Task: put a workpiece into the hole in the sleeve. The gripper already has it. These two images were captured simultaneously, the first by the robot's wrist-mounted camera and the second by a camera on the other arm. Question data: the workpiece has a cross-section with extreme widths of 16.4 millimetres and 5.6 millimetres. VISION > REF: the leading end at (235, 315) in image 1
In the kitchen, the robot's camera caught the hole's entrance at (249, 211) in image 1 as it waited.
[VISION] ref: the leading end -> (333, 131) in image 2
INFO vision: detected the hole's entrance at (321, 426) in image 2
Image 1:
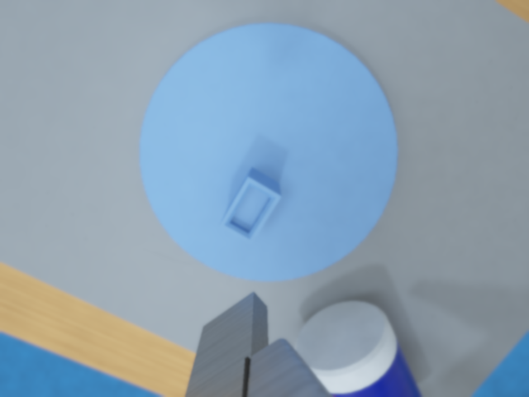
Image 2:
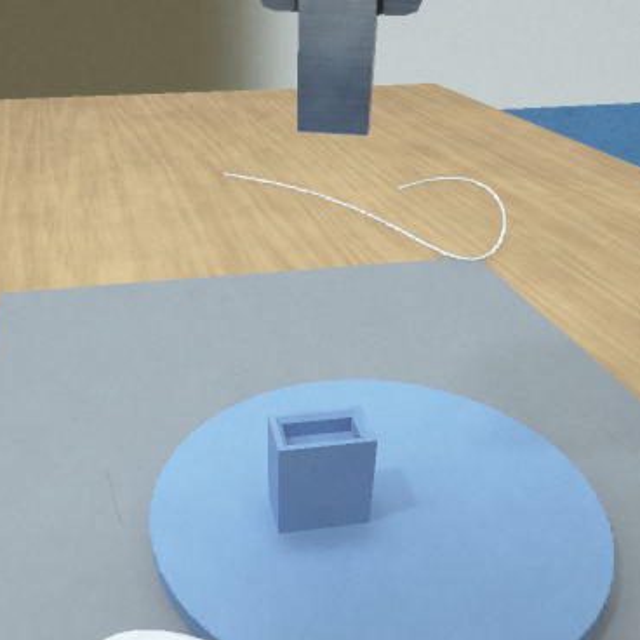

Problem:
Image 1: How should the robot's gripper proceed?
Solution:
Turn the workpiece 21.5° counterclockwise, as seen from its tail end. Then slide it straight in.
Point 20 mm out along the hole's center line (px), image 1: (247, 224)
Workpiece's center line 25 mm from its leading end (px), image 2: (338, 7)
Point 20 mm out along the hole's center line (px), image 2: (323, 370)
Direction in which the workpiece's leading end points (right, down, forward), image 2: [0.00, 0.80, 0.60]
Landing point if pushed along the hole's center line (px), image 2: (320, 431)
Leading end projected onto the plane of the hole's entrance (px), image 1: (252, 214)

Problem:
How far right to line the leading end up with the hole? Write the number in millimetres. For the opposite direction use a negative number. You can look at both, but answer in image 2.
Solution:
0.3
